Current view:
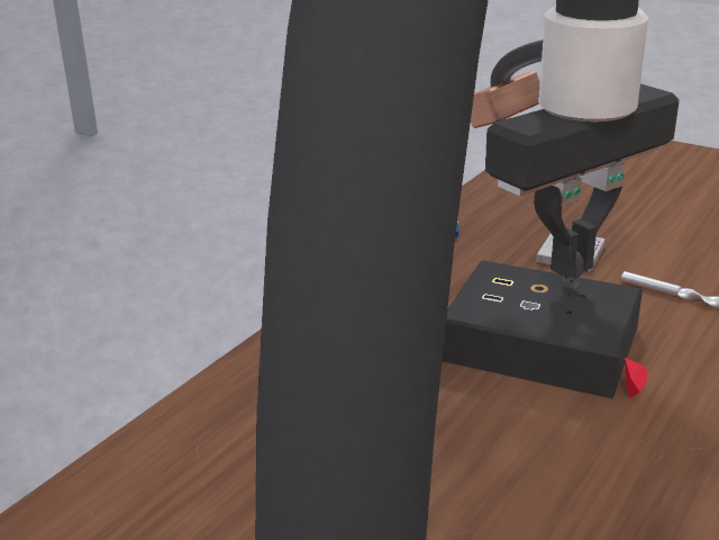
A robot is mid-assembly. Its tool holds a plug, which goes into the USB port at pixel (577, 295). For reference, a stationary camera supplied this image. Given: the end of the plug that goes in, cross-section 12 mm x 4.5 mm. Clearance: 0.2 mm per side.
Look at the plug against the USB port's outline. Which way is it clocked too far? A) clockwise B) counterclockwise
A
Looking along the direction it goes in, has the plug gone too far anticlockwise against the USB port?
No
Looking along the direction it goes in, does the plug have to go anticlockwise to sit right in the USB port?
Yes
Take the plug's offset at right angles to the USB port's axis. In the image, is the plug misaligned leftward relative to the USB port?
Yes
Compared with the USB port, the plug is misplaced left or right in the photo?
Left
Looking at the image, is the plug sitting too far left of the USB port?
Yes
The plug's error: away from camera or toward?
Away from the camera.
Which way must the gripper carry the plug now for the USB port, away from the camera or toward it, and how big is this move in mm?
Toward the camera, 10.2 mm.
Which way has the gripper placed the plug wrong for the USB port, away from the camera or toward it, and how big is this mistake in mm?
Away from the camera, 10.2 mm.
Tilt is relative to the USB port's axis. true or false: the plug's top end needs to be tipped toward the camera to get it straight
false
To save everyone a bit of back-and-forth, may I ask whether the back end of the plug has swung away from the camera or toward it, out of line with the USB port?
Toward
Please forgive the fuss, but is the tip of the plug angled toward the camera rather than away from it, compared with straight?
No
